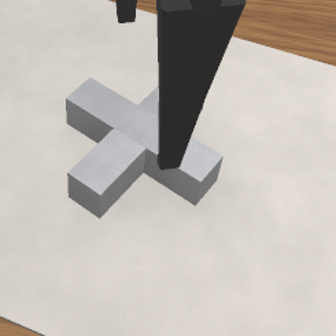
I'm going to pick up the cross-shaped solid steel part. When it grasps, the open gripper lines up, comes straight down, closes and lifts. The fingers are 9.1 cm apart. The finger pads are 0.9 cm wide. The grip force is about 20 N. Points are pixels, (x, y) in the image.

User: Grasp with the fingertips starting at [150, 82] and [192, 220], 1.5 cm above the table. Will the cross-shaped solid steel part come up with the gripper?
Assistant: Yes
